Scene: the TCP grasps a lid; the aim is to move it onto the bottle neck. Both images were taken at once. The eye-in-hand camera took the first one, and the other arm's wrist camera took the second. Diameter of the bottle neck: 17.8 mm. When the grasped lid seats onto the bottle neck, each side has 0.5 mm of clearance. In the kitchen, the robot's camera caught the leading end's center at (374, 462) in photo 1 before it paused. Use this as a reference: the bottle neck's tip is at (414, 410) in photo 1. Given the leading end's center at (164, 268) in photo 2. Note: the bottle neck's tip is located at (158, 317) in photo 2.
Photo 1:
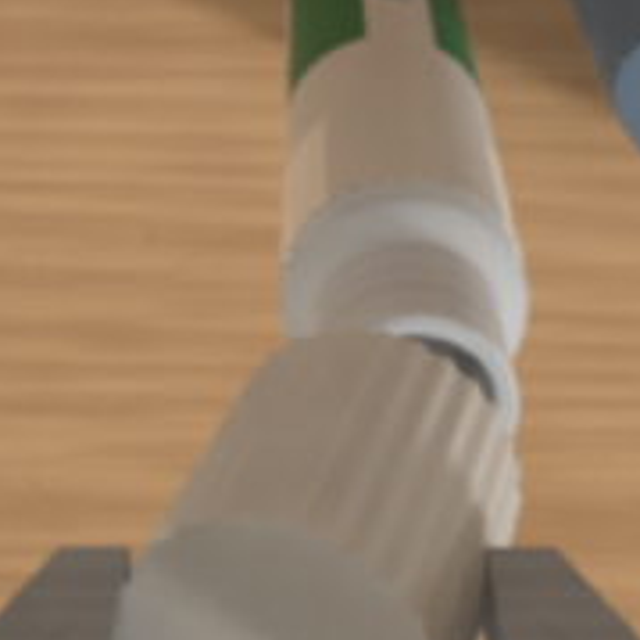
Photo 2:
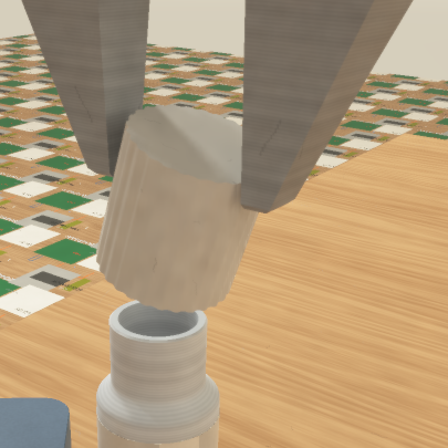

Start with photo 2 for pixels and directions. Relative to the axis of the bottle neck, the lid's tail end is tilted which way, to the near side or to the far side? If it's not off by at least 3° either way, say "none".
Near side
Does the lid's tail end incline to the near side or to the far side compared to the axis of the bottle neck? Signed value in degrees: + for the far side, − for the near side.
-11.8
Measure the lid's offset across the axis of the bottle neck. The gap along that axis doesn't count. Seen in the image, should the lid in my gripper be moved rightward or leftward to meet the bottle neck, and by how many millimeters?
Leftward, 1.0 mm
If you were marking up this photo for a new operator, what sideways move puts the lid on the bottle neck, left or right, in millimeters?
Left, 1.0 mm
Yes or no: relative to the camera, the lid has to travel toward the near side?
No
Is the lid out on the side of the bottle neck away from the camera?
No
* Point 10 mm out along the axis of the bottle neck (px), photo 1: (422, 485)
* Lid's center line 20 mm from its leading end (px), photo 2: (195, 162)
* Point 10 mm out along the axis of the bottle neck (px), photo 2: (158, 266)
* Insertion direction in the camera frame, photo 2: [-0.01, 0.87, 0.49]
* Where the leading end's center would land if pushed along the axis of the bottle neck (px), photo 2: (163, 331)
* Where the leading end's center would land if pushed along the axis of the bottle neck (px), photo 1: (368, 372)
